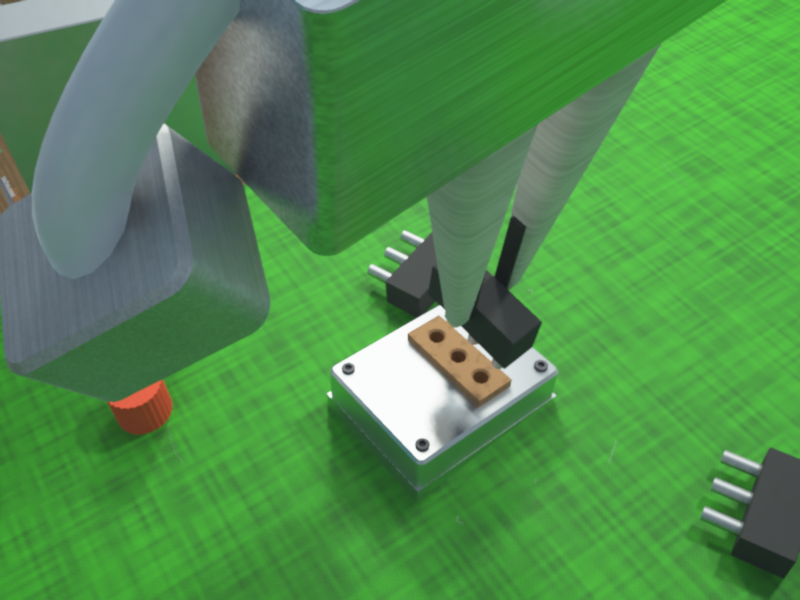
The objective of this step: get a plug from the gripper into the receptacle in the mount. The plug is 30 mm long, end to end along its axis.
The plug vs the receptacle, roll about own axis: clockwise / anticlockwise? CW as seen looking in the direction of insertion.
Anticlockwise

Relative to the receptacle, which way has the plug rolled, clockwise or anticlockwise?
Anticlockwise

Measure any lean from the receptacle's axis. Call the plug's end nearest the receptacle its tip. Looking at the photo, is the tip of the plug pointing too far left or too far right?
It's pointing too far left.

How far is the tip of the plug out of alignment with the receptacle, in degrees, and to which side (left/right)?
3.4 degrees, left

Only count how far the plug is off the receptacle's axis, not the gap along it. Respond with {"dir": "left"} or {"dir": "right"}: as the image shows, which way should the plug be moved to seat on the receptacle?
{"dir": "left"}

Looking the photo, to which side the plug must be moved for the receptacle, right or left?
Left

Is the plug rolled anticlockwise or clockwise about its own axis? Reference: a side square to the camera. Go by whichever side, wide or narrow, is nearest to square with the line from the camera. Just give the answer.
Clockwise

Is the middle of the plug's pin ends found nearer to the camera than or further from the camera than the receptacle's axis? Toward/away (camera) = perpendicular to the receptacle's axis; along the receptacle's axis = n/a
Nearer

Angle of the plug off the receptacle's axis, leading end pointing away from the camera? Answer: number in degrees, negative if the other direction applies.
11.9

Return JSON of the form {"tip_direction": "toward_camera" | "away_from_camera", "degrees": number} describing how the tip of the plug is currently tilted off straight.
{"tip_direction": "away_from_camera", "degrees": 11.9}
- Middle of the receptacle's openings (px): (458, 355)
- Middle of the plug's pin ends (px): (474, 339)
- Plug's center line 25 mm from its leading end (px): (484, 301)
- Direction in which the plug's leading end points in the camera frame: [-0.06, 0.53, 0.84]
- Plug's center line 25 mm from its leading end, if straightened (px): (481, 288)
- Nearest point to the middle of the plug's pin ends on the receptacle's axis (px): (461, 327)
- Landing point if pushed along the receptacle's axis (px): (470, 366)
